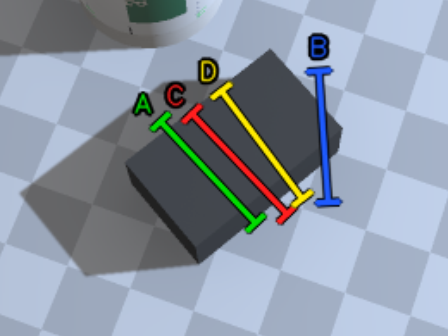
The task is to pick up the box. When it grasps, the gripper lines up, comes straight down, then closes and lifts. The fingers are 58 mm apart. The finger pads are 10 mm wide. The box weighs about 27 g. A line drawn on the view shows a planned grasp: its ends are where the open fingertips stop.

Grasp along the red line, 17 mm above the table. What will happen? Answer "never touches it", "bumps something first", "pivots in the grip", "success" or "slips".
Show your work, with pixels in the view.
Open fingertips: (192, 113) and (287, 214)
Way in: clear.
The fingers overlap it by 14 mm from their tips.
Width at the pads: 44 mm
Once gripped, the pads press on it head-on.
Weight: about 27 g
Center of mass: (234, 156), 2 mm horizontally from the middle of where it's gripped
The pads can hold that.
Answer: success
